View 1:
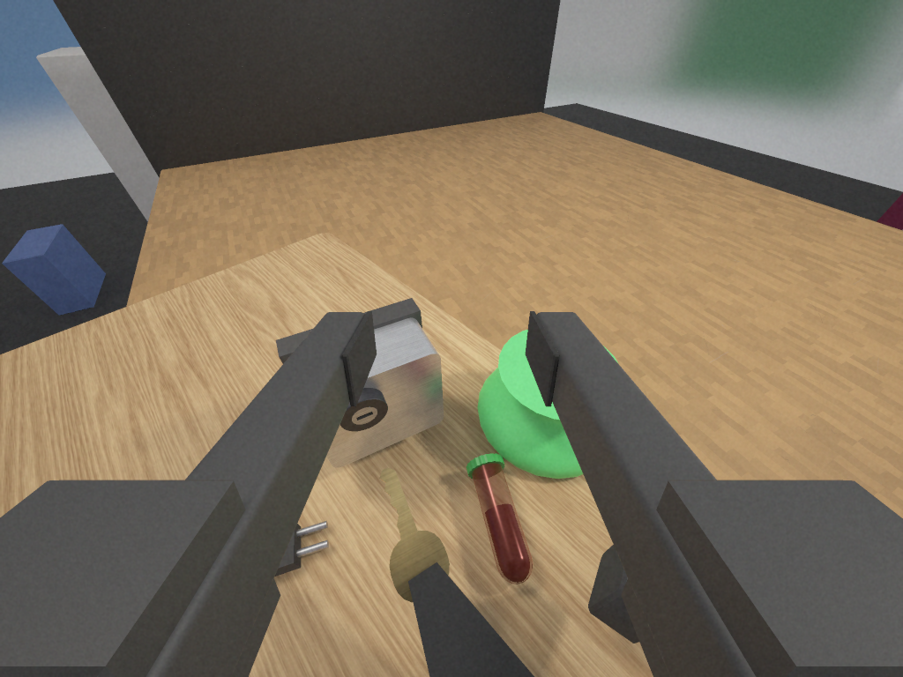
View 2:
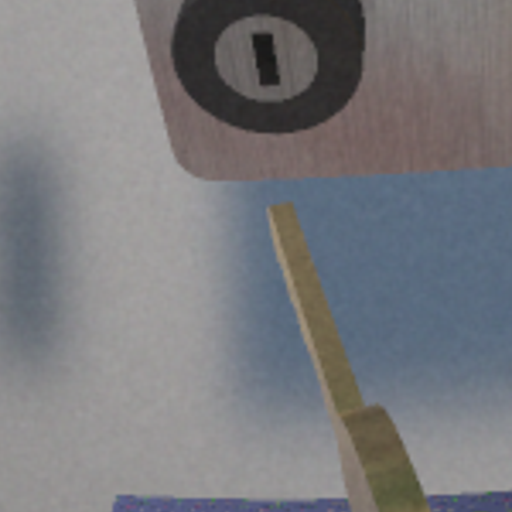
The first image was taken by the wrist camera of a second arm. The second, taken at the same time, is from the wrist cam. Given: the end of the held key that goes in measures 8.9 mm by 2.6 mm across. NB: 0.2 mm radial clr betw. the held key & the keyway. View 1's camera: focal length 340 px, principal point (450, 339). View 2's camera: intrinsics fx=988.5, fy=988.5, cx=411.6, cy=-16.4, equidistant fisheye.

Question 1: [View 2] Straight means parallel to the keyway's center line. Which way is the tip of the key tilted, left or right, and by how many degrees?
Left, 17 degrees
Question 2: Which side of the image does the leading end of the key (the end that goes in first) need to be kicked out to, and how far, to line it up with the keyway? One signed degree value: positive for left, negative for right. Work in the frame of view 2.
-17°
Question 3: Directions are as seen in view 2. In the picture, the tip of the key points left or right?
left
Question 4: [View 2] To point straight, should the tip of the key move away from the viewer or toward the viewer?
toward
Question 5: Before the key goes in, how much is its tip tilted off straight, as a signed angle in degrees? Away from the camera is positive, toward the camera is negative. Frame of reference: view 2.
+4°
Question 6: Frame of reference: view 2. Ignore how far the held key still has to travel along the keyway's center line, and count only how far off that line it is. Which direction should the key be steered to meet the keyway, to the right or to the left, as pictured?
It should be steered to the left.
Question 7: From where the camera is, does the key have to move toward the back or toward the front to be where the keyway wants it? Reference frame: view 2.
back
